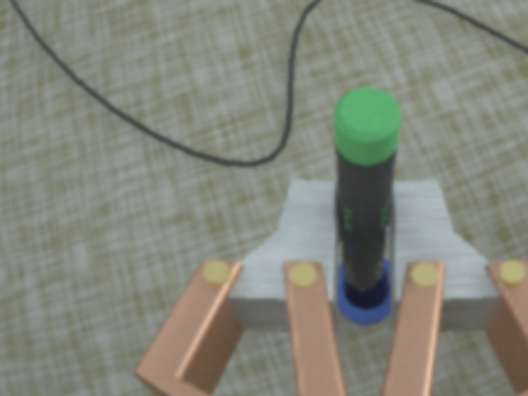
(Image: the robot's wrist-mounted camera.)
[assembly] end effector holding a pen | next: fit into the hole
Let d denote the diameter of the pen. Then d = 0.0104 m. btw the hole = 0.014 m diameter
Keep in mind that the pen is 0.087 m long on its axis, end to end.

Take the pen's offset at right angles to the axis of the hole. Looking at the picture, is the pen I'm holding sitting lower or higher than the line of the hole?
lower

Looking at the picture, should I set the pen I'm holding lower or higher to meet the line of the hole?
higher

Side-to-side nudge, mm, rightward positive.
1.3 mm

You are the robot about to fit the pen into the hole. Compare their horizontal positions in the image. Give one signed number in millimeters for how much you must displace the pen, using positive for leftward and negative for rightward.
-1.3 mm

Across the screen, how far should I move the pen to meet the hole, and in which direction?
1.3 mm to the right

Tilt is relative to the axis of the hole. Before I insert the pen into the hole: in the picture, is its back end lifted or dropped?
Lifted

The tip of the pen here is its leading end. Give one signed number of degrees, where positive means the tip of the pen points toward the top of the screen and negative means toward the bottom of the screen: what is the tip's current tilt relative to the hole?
-12

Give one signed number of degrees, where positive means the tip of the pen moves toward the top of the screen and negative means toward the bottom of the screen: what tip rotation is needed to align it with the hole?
12
